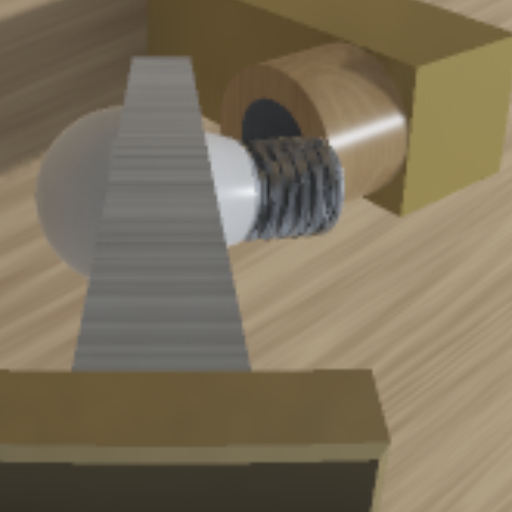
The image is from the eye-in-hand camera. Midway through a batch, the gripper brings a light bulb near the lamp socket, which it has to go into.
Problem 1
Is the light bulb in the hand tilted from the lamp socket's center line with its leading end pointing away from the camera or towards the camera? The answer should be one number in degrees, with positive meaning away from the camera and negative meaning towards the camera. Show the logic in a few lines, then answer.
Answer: If it were straight, the light bulb would be seen about 50° from end-on
It's seen about 58° from end-on
Its rear end leans 58 - 50 = 8° away from the camera, so its leading end points towards the camera
Final answer: -8
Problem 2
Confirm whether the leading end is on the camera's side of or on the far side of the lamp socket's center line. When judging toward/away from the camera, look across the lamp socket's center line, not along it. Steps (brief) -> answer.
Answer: Leading end at (319, 186), lamp socket at (272, 145)
Gap along the axis ≈ 5.9 mm
Pushed straight in, it lands at (343, 176)
Its miss has a component of 55.6 px towards the camera
Scale that way ≈ 3.67 px/mm
Offset = 55.6 / 3.67 = 15.1 mm
Final answer: Camera's side
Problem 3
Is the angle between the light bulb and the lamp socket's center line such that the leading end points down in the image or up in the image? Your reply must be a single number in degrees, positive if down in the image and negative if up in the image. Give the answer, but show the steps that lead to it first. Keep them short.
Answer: Leading end at (319, 186)
30 mm back along its center line: (154, 194)
If it were straight, that would be at (178, 241)
The difference has a component of 51.8 px up in the image
At about 6.55 px/mm, that's 51.8 / 6.55 = 7.9 mm
Its rear end leans asin(7.9 / 30) = 15° that way, so its leading end points down in the image
Final answer: 15
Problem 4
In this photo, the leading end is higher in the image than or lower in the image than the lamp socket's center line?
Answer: Lower
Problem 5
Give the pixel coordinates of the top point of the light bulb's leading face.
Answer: (313, 141)
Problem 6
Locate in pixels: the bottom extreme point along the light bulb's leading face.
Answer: (325, 231)
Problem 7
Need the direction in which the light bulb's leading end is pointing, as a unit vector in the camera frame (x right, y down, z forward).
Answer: [0.91, -0.03, 0.41]
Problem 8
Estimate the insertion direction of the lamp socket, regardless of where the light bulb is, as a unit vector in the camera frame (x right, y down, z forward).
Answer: [0.80, -0.26, 0.54]
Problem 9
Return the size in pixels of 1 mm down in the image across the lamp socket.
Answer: 5.5
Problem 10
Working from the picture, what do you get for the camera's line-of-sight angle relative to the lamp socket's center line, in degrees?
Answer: 51
